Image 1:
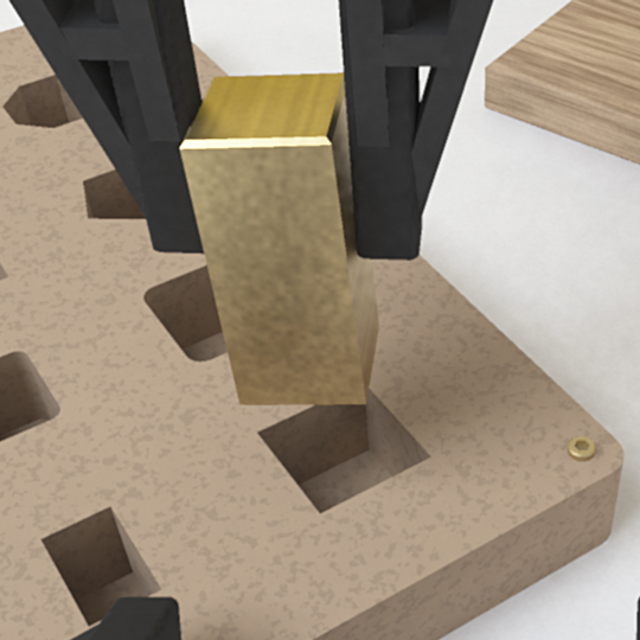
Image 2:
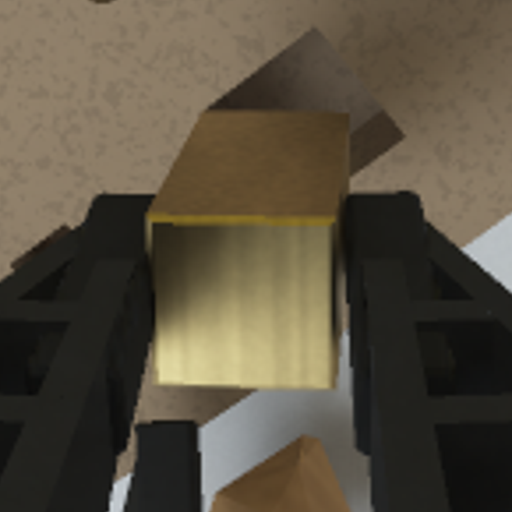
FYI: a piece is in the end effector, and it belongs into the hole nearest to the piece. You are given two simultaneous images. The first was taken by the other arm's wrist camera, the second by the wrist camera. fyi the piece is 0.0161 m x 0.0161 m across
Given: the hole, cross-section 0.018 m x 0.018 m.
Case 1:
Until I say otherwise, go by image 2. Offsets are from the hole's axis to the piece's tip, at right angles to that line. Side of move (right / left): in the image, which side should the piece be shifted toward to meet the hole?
Right

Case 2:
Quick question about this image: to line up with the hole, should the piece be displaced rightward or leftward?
It should be displaced rightward.

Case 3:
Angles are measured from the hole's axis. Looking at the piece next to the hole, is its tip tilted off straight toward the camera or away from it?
Its tip is tilted off away from the camera.

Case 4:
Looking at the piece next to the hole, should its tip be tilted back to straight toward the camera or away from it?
Its tip should be tilted back toward the camera.

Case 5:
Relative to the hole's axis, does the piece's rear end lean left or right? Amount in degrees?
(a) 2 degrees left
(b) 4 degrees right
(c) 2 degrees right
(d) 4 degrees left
d

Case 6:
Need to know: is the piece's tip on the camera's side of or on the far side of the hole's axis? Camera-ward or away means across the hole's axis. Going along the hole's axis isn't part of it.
far side

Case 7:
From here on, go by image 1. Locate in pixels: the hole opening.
(343, 444)

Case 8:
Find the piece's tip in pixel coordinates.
(312, 367)

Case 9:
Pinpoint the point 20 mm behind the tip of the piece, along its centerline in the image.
(290, 237)

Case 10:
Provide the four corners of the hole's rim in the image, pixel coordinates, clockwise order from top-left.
(256, 432), (363, 381), (431, 456), (320, 514)

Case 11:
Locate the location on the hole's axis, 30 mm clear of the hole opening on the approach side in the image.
(326, 280)

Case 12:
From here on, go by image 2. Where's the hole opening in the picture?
(303, 125)

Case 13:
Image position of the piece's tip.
(276, 180)

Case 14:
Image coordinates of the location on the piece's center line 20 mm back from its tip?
(260, 240)

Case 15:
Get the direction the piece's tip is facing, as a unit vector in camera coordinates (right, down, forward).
[0.08, -0.16, 0.98]

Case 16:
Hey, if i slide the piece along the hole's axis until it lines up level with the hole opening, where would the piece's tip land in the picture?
(279, 132)

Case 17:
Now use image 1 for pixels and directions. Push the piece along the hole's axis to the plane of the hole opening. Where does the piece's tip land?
(322, 448)
